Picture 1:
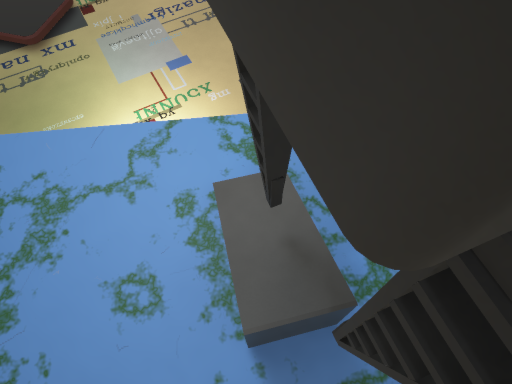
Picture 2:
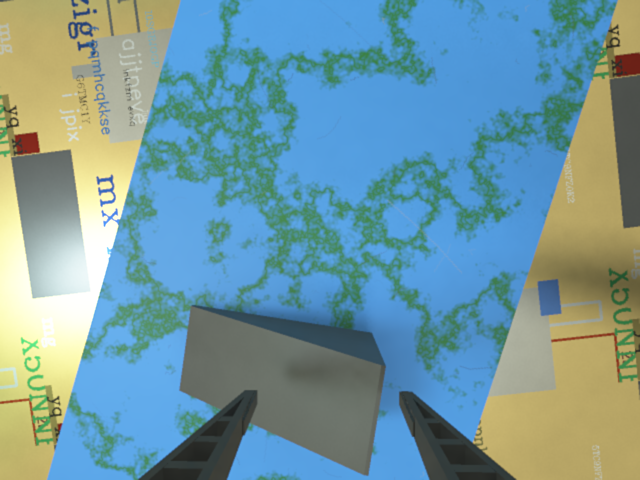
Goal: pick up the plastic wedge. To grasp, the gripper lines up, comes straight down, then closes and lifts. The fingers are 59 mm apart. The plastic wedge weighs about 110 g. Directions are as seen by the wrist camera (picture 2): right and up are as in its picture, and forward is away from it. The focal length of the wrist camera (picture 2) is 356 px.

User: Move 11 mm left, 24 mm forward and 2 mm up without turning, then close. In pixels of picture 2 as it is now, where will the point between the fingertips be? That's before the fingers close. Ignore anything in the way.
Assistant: (304, 370)

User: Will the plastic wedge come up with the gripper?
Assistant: No.

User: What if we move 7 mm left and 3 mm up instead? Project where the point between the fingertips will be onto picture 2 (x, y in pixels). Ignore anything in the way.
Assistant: (311, 389)

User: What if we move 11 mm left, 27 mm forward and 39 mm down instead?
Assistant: (304, 451)

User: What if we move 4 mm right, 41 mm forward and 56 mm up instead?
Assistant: (333, 258)

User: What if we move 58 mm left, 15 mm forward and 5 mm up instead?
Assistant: (200, 373)

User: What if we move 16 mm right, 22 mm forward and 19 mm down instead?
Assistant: (360, 416)

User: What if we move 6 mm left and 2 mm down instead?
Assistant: (313, 401)
